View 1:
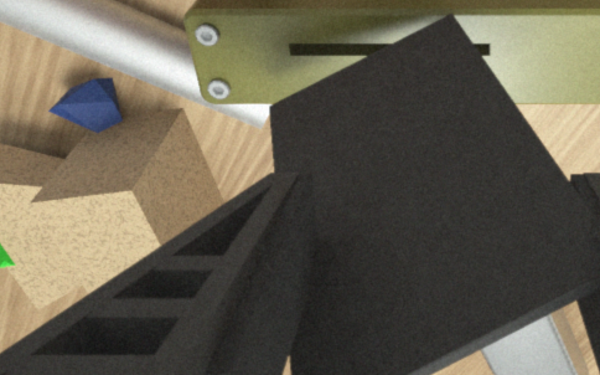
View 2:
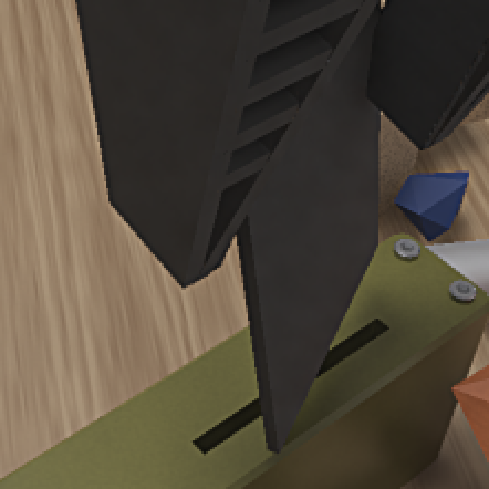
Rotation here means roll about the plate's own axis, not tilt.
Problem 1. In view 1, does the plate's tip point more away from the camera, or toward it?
Away
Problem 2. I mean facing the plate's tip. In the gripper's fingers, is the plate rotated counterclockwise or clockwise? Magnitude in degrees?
Clockwise, 22.5°
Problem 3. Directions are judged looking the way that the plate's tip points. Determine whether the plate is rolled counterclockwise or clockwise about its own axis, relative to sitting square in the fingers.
Counterclockwise
